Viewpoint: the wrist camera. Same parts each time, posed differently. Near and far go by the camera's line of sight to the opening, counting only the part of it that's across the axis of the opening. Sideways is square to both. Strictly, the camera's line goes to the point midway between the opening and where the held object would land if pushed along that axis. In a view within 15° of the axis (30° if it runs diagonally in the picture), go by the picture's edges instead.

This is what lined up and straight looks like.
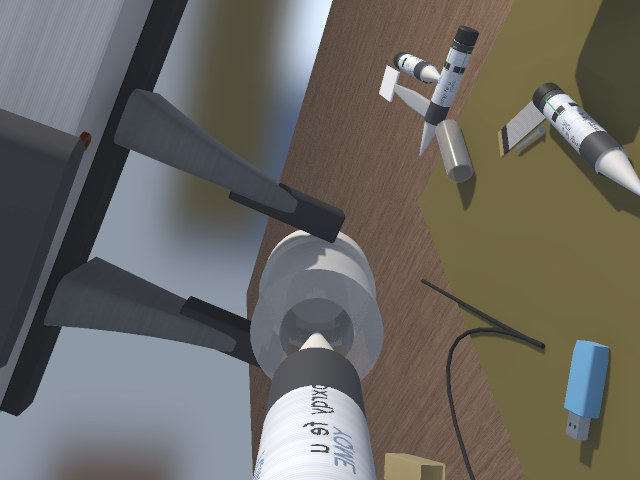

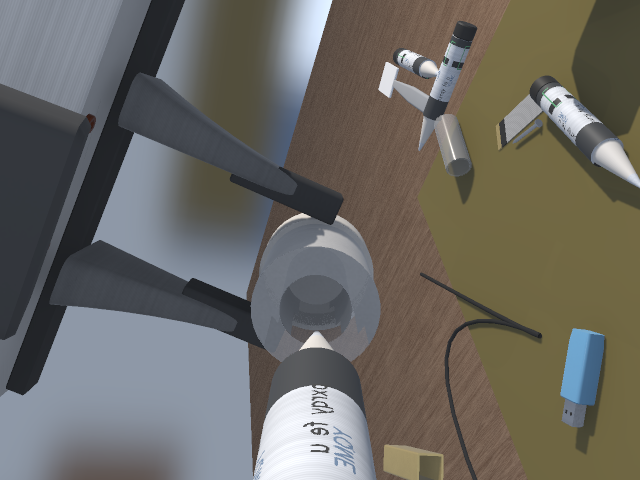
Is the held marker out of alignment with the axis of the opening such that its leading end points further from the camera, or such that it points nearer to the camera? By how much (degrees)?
0°
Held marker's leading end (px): [316, 334]
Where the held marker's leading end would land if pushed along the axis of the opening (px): [316, 327]
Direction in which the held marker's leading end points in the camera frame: [0.00, -0.17, 0.98]

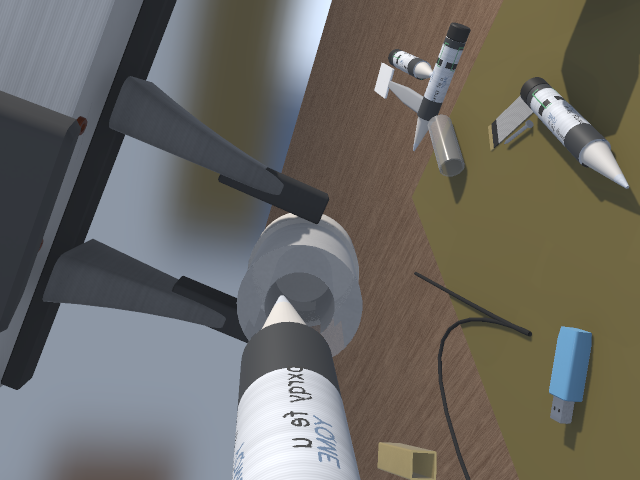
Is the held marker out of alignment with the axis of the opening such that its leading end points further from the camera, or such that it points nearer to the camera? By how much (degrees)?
6° nearer
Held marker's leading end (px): [282, 298]
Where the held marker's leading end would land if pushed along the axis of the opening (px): [284, 287]
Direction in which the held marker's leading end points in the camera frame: [-0.09, -0.28, 0.96]

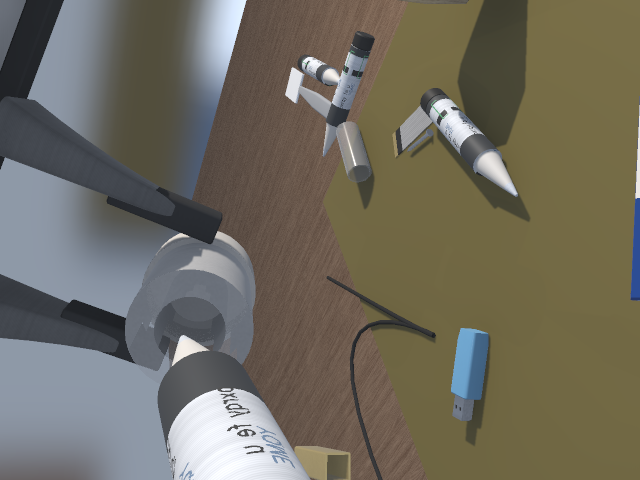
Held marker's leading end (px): [183, 338]
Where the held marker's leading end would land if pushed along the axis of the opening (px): [187, 321]
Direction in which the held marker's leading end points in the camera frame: [-0.33, -0.17, 0.93]

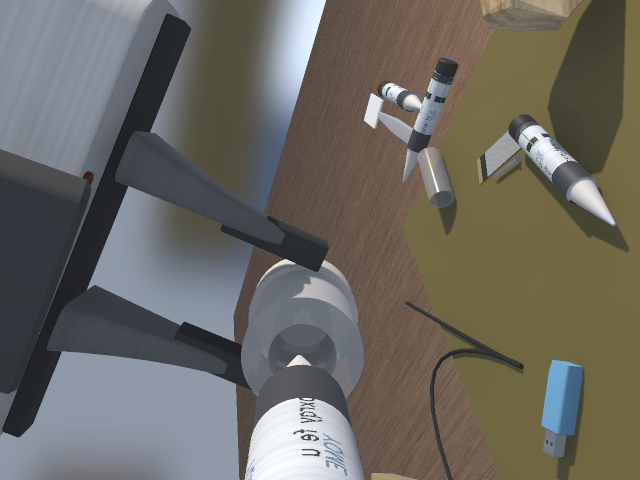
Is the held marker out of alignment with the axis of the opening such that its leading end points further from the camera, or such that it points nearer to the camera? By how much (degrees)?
2° further
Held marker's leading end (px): [299, 358]
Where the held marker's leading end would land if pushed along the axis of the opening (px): [299, 343]
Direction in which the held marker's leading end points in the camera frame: [-0.05, -0.10, 0.99]

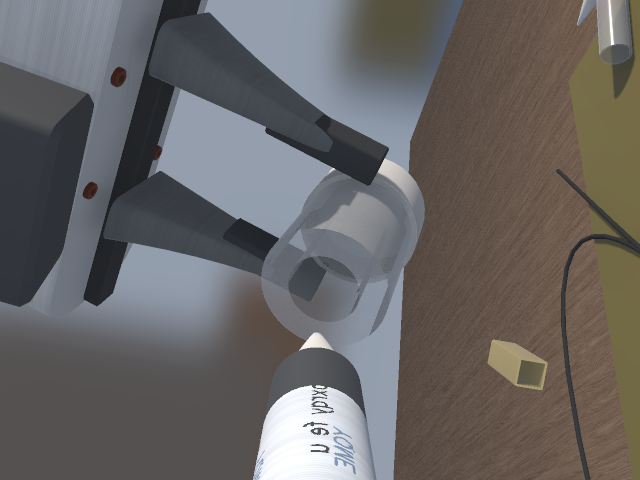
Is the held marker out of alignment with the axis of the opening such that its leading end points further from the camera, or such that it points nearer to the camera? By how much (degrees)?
20° further
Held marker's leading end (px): [316, 334]
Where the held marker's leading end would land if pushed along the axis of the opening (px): [323, 322]
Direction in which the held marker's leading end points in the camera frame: [0.00, -0.17, 0.98]

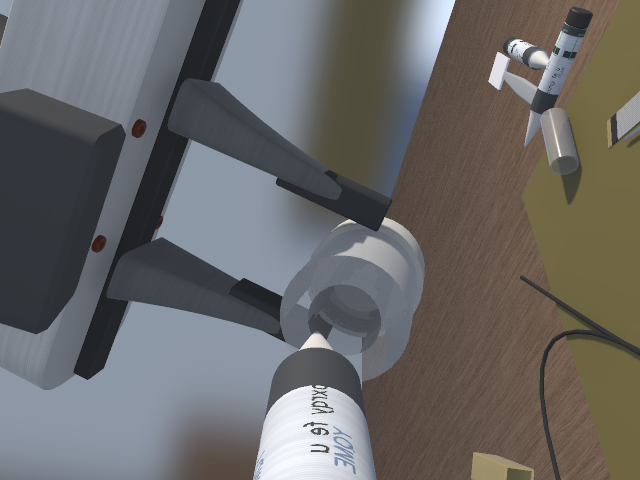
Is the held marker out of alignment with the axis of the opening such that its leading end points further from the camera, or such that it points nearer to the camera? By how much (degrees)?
6° further
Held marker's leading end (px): [316, 334]
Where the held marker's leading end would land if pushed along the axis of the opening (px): [319, 330]
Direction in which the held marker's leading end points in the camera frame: [0.00, -0.17, 0.98]

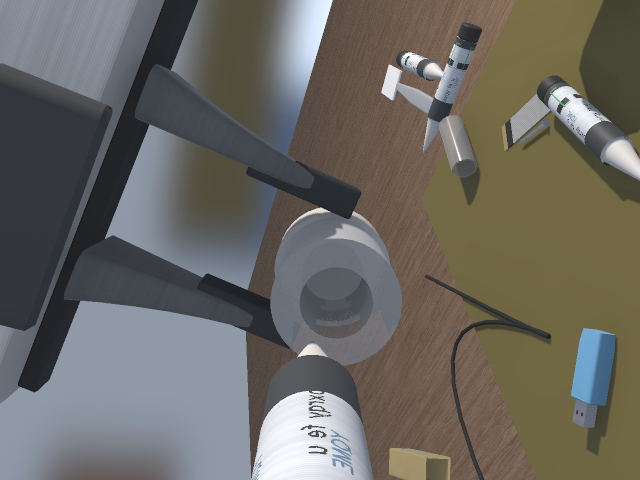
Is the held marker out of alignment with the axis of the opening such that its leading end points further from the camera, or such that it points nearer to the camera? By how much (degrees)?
1° further
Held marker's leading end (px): [312, 344]
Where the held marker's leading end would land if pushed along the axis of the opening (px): [312, 340]
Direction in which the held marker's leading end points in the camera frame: [-0.01, -0.14, 0.99]
